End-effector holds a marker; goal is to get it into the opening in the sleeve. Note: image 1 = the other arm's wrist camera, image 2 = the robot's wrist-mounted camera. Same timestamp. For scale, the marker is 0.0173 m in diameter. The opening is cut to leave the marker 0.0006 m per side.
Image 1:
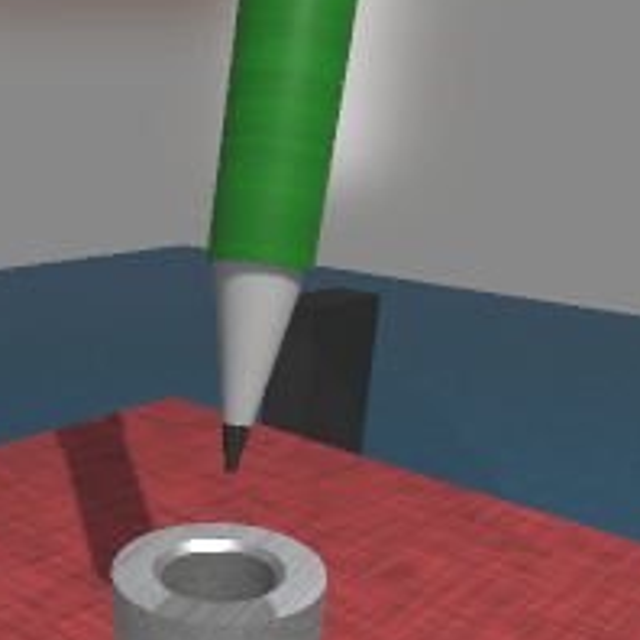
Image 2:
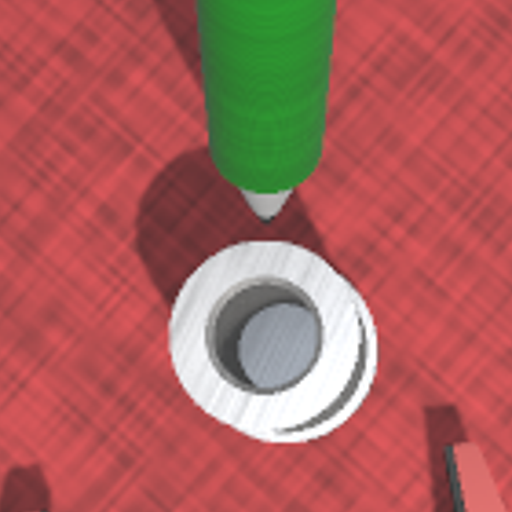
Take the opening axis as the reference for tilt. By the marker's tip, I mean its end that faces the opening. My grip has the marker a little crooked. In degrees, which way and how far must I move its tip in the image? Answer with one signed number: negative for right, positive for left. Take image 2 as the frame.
-6°

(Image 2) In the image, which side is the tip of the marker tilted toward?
Left

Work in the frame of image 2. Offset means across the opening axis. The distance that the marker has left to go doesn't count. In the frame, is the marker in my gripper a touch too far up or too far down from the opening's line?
up

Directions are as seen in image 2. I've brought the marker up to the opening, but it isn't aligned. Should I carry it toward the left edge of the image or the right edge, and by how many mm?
The left edge, 1.2 mm

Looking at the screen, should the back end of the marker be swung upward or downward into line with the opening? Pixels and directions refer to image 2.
downward

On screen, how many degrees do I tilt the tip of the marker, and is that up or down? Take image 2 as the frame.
12°, up

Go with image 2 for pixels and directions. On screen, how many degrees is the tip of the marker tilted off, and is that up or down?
12°, down
